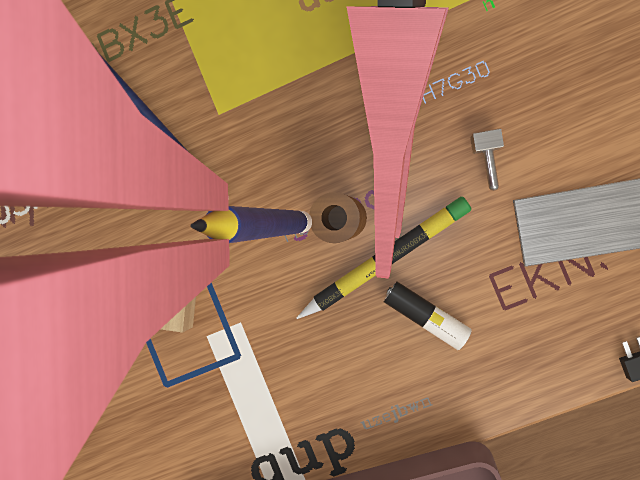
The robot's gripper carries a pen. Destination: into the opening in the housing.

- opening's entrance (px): [334, 217]
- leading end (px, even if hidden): [301, 221]
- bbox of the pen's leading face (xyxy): [292, 213, 310, 230]
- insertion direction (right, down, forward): [0.13, -0.03, 0.99]
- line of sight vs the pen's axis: 10°
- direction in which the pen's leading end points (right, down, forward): [0.14, -0.03, 0.99]
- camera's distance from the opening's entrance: 30.3 cm

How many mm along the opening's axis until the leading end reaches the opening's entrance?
Unclear when looking along the axis: probably 18 to 49 mm. A look from the side would help.
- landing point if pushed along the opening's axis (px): [311, 221]
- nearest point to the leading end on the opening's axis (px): [327, 217]

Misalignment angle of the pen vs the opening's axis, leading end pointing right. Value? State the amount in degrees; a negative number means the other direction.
0

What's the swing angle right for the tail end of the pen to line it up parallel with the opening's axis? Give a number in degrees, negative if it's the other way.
0

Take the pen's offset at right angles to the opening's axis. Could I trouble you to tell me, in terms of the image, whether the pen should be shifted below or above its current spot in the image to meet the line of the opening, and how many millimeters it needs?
Above, 1.8 mm

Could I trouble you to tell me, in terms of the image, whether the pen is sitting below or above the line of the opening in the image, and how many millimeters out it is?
Below, 1.8 mm
